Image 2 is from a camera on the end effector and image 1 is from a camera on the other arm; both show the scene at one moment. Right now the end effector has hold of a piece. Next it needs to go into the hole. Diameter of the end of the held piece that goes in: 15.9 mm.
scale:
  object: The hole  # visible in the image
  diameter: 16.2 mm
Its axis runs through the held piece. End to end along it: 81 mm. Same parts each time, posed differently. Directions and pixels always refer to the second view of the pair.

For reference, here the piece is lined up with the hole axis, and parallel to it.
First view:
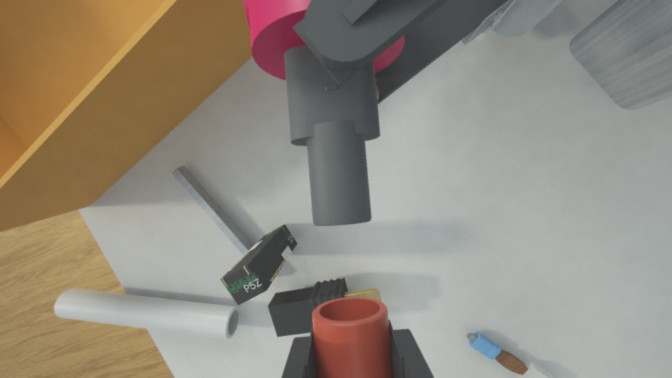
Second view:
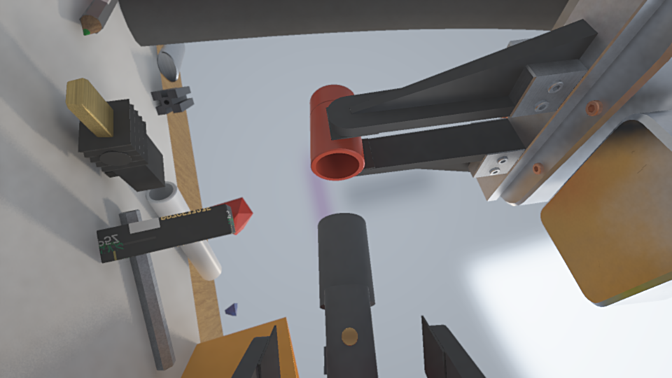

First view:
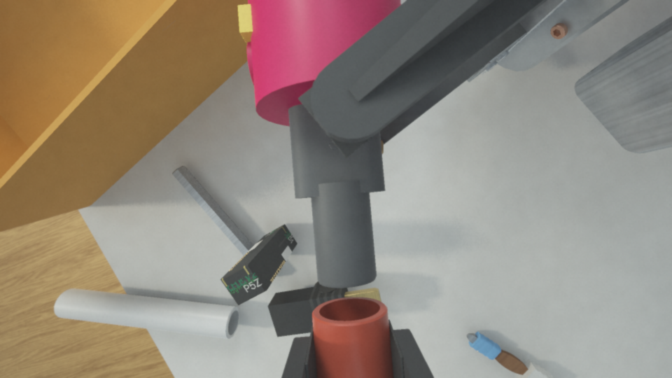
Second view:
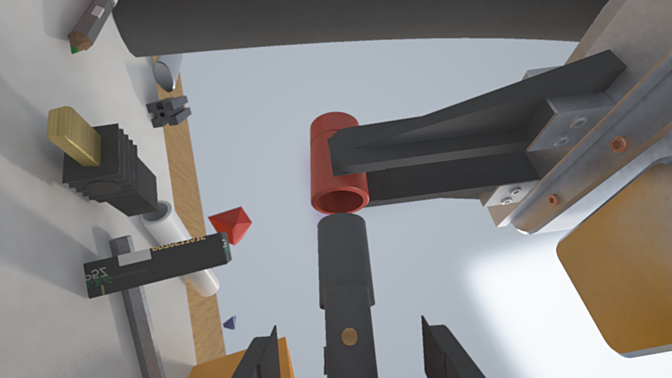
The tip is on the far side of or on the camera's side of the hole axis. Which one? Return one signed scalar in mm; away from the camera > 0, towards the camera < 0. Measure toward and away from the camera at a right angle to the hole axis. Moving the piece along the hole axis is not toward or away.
0.0
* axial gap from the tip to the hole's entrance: 7.7 mm
